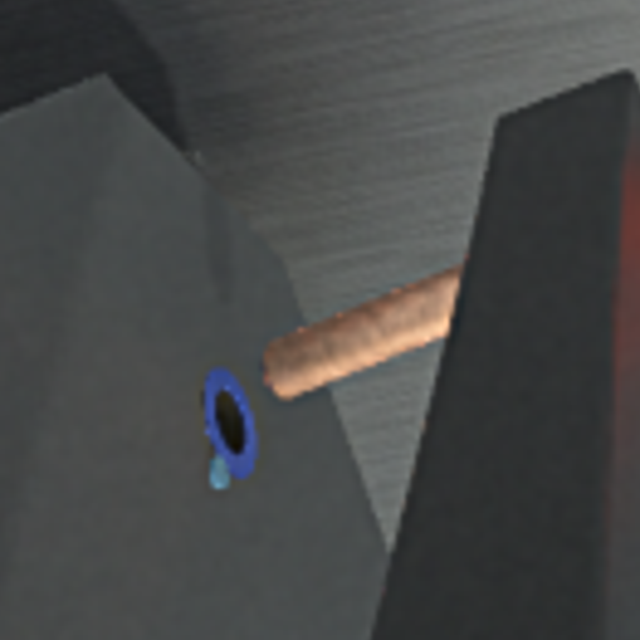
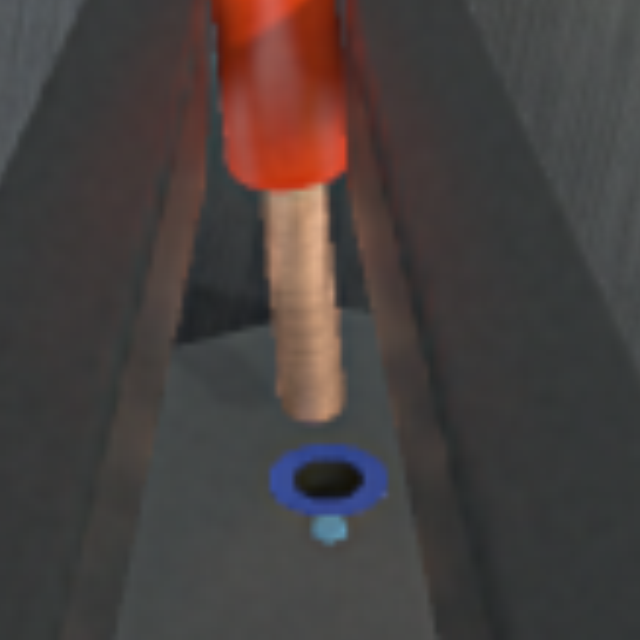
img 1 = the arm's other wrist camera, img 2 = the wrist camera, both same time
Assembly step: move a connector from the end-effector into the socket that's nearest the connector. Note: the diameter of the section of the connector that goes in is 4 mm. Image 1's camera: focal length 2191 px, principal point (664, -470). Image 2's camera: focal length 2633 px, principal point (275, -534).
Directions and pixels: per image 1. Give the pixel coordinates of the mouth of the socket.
(230, 422)
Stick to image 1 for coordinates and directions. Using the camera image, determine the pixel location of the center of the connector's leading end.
(273, 372)
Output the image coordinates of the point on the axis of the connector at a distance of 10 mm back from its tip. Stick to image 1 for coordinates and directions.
(396, 321)
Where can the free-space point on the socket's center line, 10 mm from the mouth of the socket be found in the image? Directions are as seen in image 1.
(360, 373)
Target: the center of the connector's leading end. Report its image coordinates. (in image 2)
(313, 409)
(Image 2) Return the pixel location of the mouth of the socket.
(327, 480)
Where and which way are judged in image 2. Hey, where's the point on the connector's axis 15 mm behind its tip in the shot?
(293, 199)
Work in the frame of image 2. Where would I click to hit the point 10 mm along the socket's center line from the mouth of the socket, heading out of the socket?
(326, 334)
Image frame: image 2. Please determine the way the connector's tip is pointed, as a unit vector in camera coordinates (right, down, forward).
[0.09, 0.95, 0.29]
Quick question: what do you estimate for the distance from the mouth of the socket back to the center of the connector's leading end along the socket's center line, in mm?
3.2
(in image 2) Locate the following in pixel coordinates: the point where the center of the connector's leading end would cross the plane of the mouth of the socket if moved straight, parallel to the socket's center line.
(314, 455)
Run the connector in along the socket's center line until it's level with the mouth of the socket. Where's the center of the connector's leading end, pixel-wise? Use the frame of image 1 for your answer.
(231, 387)
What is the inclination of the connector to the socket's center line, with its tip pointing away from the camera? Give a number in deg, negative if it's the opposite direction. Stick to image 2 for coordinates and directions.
+4
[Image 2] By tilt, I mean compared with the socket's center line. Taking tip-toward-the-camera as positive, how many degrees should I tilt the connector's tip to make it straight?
4 degrees
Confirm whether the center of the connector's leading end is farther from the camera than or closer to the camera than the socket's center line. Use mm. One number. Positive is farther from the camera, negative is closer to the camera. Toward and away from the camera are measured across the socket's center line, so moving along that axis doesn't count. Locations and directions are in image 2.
+2.6
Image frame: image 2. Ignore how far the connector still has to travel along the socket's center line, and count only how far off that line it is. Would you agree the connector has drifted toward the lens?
No
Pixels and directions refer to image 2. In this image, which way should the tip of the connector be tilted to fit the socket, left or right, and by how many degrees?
Left, 4 degrees
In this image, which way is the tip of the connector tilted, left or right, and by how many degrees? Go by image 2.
Right, 4 degrees
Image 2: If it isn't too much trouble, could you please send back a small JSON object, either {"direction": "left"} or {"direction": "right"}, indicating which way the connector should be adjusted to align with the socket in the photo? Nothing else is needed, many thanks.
{"direction": "right"}
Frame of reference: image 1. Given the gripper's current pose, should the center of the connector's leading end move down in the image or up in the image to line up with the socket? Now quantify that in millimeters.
2.1 mm down
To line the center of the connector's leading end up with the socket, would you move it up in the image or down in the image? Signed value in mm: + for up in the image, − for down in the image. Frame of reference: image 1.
-2.1
